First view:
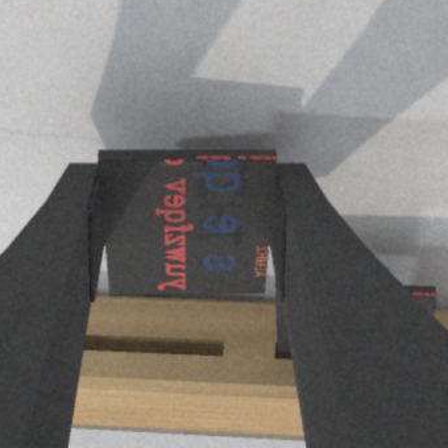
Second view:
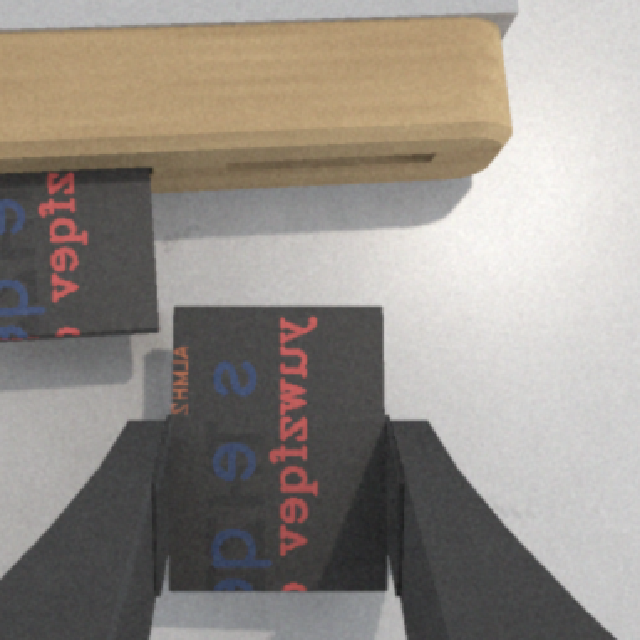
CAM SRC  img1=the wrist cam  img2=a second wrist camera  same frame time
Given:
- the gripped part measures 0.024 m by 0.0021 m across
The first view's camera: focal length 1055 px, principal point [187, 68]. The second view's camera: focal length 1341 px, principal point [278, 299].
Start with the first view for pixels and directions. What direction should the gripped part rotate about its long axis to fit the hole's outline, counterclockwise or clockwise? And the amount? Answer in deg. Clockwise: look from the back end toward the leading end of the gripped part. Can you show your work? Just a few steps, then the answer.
Across its leading end, its midline runs from [109, 288] to [264, 288]
Matched to the hole, that would run from [110, 282] to [264, 295]
So it's rolled about 5° counterclockwise
=> Clockwise, 5°
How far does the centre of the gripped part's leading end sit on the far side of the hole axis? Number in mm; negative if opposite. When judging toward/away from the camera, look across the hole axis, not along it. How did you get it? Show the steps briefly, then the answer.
The first view: leading end at [187, 288], hole at [149, 345]
The second view: leading end at [278, 307], hole at [330, 162]
Let g be the gap along the axis, d the offset away from the first view's camera, and s the offset to the right in the first view
s ≈ 7.5 mm
In the first view it looks 7.0 mm out along the axis: 0.51 g + 0.86 d - 0.03 s = 7.0
In the second view it looks 15.9 mm out along the axis: 0.95 g + 0.32 d + 0.03 s = 15.9
Solving: g = 17.1 mm, d = -1.7 mm
=> -1.7
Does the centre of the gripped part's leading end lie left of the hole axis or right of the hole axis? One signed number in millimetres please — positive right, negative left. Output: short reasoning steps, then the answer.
Leading end at [187, 288], hole at [149, 345]
Gap along the axis ≈ 17.2 mm
Pushed straight in, it lands at [195, 345]
Its miss has a component of 44.8 px right
Scale that way ≈ 5.99 px/mm
Offset = 44.8 / 5.99 = 7.5 mm
=> +7.5
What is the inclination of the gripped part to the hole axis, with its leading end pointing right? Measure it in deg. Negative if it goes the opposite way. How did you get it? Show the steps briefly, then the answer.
Leading end at [187, 288]
30 mm back along its center line: [187, 163]
If it were straight, that would be at [169, 165]
The difference has a component of 17.9 px right
At about 7.39 px/mm, that's 17.9 / 7.39 = 2.4 mm
Its back end leans asin(2.4 / 30) = 5° that way, so its leading end points left
=> -5
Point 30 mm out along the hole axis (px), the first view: [128, 239]
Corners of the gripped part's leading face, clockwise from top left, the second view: [173, 305], [383, 305], [381, 309], [174, 309]
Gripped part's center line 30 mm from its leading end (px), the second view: [278, 573]
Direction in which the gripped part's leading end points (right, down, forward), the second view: [0.00, -0.97, 0.22]
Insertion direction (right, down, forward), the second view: [-0.08, -0.97, 0.23]
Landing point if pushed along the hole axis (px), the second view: [266, 165]
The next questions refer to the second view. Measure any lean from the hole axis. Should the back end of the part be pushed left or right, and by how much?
Right, 5°
